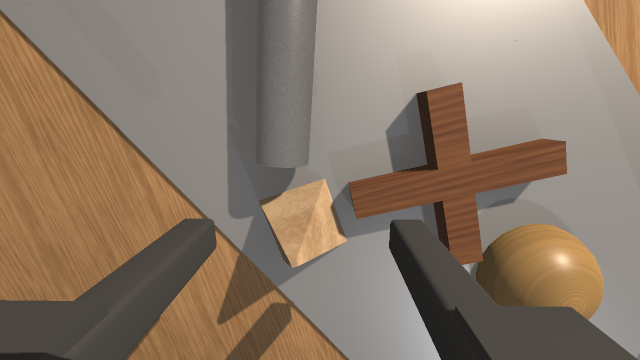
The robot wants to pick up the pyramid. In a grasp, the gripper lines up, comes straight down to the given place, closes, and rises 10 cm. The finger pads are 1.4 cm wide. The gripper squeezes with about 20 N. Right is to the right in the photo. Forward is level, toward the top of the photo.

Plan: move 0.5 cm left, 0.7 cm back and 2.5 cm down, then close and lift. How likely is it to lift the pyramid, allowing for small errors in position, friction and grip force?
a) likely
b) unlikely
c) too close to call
c
